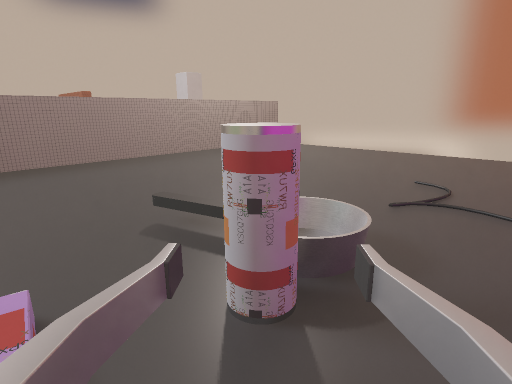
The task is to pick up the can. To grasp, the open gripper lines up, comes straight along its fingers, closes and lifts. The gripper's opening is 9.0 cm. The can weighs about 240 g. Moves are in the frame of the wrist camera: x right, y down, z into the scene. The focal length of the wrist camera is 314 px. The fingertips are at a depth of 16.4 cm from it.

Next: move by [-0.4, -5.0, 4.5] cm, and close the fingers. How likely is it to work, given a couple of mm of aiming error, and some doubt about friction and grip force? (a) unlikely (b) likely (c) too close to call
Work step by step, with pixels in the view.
Open fingertips: [191, 170] and [326, 169]
Their height above the table: 10.5 cm
Way in: clear.
The fingers overlap it by 1.9 cm from their tips.
Width at the pads: 5.0 cm
Once gripped, the pads press on it about 20° from head-on.
Weight: about 240 g
Center of mass: [261, 219]
The pads can hold that.
Answer: b

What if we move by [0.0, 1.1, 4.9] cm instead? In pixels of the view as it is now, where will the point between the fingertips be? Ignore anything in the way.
[265, 261]

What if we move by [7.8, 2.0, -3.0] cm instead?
[454, 321]
